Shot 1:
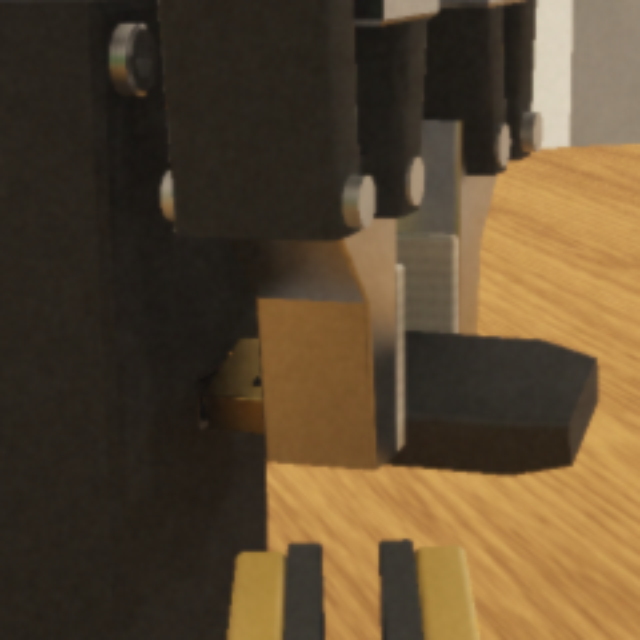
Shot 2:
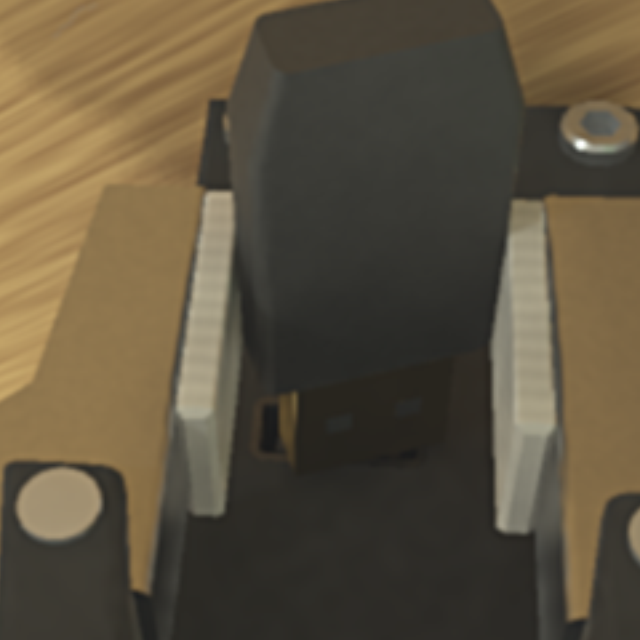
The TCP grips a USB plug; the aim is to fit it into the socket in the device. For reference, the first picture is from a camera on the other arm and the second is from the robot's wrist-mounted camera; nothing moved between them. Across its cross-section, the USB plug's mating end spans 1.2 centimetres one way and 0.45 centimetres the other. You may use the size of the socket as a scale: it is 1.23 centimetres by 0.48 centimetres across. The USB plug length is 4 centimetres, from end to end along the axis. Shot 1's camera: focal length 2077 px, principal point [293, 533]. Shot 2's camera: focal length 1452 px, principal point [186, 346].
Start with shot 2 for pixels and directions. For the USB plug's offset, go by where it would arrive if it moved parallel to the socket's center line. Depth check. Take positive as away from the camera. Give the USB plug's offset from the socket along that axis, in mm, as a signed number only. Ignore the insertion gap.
-1

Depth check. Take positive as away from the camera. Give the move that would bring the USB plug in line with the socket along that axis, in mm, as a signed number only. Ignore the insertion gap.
+1

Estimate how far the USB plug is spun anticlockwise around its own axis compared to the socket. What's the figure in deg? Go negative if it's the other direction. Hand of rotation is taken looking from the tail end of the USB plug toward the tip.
20

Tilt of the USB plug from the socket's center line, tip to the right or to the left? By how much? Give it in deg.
0°

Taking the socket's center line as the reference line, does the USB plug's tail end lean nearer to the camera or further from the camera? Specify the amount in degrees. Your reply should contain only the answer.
Further, 1°

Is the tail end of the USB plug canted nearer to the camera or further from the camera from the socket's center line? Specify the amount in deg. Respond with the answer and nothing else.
Further, 1°

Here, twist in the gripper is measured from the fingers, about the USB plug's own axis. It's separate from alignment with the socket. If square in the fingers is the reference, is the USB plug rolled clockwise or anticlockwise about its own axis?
Anticlockwise

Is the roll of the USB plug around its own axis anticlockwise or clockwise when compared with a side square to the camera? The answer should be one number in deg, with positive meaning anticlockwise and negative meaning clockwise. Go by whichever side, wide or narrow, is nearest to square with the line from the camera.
19
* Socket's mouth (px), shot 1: [221, 389]
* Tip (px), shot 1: [223, 382]
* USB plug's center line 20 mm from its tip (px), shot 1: [400, 396]
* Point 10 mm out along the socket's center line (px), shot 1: [307, 395]
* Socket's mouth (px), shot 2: [338, 431]
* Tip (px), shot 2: [362, 437]
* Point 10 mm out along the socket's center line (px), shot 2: [340, 352]
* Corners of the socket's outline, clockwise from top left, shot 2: [262, 403], [418, 410], [417, 460], [258, 452]
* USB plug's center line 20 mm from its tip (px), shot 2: [368, 260]
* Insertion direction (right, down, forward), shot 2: [0.07, 0.63, 0.78]
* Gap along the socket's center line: 1 mm
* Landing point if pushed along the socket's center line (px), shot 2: [362, 445]
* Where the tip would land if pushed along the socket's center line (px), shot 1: [214, 382]
